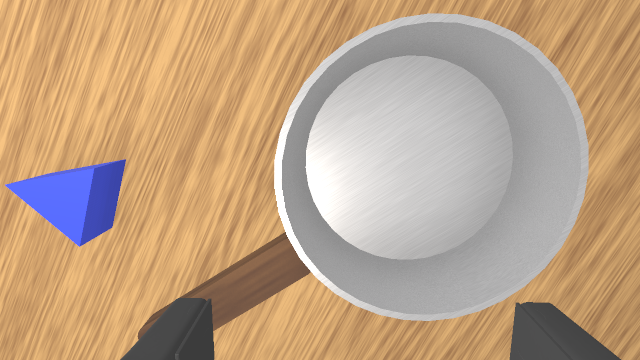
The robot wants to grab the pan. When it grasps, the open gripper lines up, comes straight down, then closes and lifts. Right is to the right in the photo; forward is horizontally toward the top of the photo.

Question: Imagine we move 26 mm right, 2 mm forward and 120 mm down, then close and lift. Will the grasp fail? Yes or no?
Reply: Yes
